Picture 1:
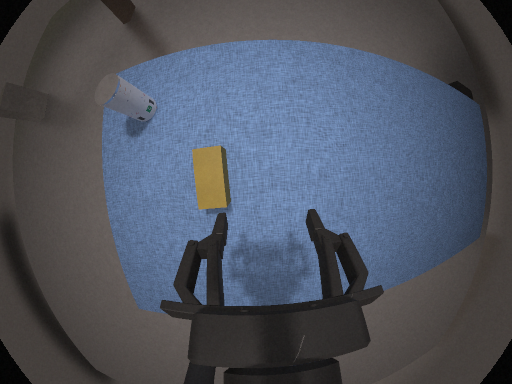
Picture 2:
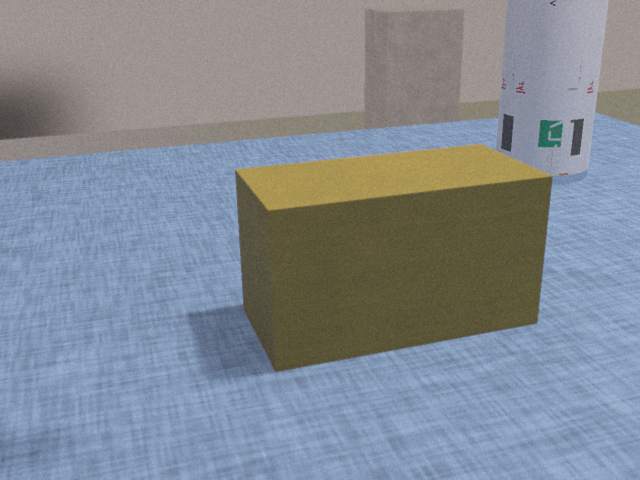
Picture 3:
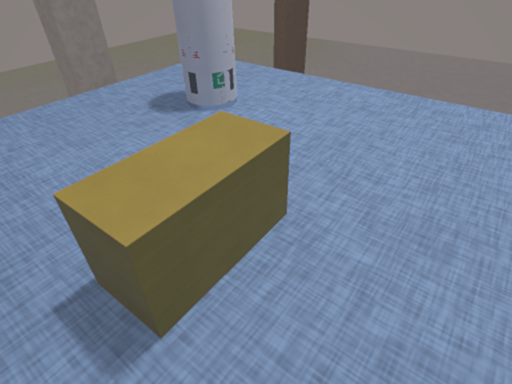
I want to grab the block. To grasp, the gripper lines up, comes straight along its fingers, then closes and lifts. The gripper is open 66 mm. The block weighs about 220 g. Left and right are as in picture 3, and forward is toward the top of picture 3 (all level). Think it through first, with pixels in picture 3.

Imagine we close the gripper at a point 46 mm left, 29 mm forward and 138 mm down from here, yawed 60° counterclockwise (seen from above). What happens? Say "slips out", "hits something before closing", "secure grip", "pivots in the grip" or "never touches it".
Open fingertips: [43, 266] and [247, 215]
Their height above the table: 51 mm
Way in: clear.
The fingers overlap it by 5 mm from their tips.
They meet a corner or a slope.
That's too steep for friction to hold.
Answer: slips out
